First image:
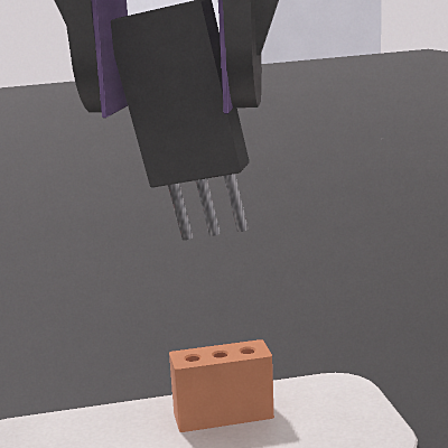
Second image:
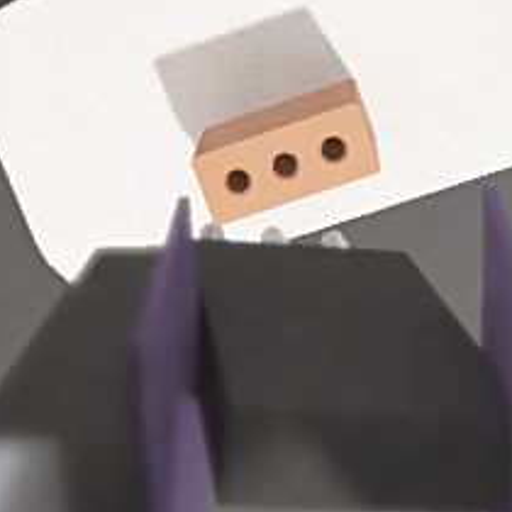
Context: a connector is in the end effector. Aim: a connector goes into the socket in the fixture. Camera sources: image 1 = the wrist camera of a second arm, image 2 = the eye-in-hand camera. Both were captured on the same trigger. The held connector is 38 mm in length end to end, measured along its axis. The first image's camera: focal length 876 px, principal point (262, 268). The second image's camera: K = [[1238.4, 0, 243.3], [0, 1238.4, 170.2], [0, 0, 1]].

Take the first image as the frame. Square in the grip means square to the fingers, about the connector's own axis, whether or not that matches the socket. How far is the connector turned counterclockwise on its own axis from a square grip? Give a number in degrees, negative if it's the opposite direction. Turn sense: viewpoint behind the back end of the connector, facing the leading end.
-9

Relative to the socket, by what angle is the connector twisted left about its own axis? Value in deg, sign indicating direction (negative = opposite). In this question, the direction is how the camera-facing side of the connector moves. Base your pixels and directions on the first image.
27

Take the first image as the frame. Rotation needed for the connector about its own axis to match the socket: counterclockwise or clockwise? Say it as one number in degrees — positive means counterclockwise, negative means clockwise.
27

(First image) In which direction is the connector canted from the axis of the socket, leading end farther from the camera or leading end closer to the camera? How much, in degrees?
Closer, 1°

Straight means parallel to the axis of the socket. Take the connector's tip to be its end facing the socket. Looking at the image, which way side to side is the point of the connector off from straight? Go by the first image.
Right

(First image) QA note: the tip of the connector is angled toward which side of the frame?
Right
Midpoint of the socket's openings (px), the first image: (220, 353)
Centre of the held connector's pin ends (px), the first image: (215, 234)
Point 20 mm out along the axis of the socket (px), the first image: (214, 250)
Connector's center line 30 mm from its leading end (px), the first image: (171, 61)
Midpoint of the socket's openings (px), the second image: (285, 165)
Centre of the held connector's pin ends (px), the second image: (272, 238)
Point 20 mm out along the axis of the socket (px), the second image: (276, 227)
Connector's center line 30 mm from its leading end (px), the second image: (344, 394)
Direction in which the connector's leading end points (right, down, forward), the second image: [-0.12, -0.26, 0.96]
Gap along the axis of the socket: 2.3 cm
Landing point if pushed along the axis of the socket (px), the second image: (282, 165)
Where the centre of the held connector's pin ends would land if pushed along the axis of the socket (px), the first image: (221, 354)
